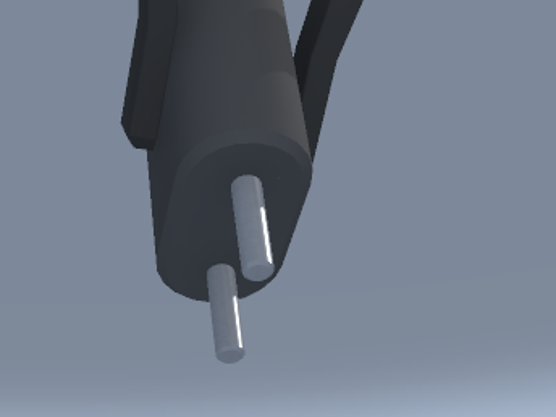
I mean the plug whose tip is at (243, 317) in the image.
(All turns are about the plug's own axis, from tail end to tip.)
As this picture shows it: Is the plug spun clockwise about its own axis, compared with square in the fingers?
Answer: No
